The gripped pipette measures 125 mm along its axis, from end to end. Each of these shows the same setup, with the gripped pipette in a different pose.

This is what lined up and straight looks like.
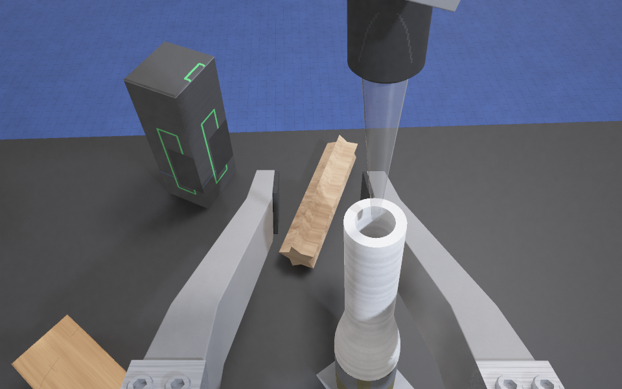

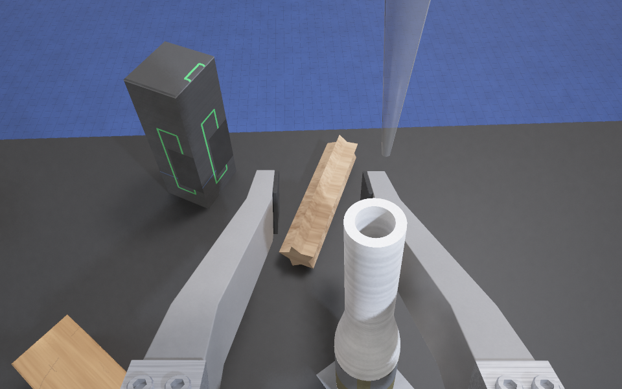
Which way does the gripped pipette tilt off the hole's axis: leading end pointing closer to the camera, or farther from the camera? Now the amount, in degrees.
2° closer

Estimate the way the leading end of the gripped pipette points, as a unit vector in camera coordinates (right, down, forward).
[0.02, 0.69, 0.73]

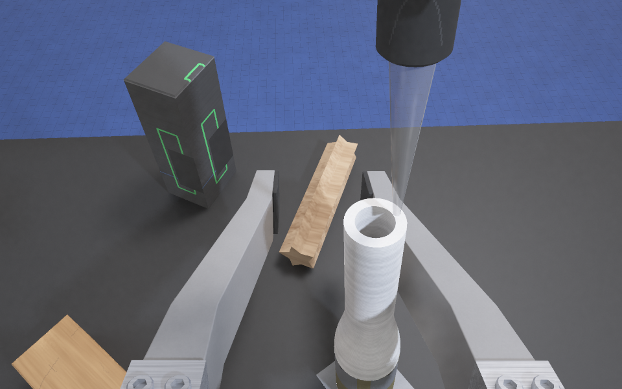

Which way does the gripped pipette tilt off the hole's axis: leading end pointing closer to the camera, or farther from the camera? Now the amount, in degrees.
3° closer

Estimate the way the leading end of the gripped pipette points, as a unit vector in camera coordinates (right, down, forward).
[0.07, 0.70, 0.71]

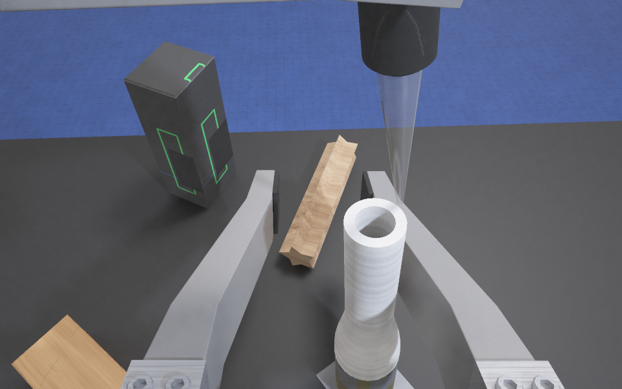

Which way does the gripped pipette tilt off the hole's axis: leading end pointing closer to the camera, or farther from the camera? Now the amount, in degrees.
4° farther

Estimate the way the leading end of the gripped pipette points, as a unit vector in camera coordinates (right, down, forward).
[0.16, 0.63, 0.76]

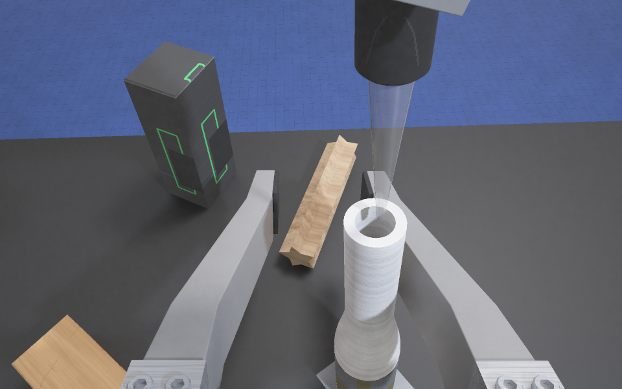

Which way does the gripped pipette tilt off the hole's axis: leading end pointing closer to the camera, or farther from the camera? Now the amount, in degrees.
0°

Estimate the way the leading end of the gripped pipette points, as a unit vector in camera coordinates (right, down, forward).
[0.07, 0.67, 0.74]

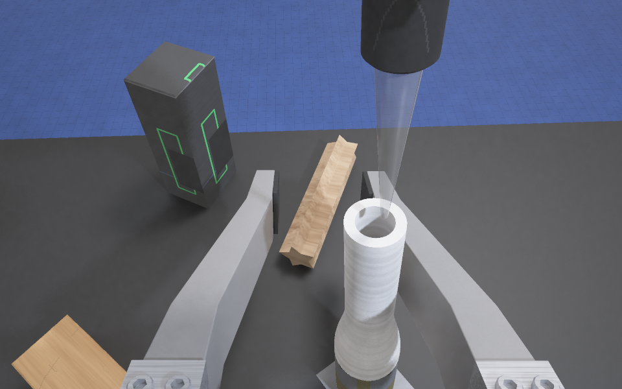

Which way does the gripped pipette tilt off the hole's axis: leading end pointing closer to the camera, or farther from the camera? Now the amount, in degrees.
0°

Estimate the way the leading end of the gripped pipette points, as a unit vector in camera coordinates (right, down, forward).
[0.07, 0.67, 0.74]

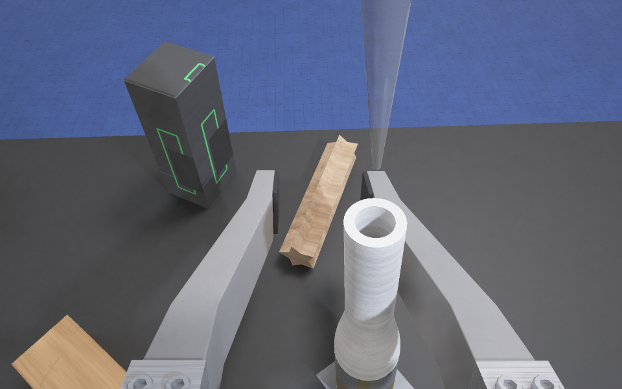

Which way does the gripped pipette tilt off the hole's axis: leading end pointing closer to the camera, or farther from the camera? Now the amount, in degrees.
0°

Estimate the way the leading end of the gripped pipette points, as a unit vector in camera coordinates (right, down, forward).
[0.07, 0.67, 0.74]
